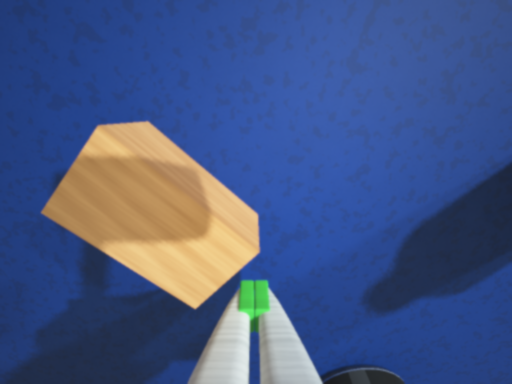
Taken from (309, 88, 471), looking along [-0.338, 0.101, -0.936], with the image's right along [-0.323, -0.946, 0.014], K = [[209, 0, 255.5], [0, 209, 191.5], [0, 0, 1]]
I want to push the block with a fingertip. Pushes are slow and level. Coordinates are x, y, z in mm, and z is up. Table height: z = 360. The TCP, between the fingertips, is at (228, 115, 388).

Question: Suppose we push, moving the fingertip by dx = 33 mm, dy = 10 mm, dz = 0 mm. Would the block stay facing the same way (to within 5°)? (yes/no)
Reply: no

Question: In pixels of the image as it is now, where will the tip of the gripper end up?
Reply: (210, 244)

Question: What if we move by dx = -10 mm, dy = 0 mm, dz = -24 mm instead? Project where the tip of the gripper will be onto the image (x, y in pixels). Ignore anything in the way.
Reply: (258, 271)

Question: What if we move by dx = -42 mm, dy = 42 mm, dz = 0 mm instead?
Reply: (210, 359)
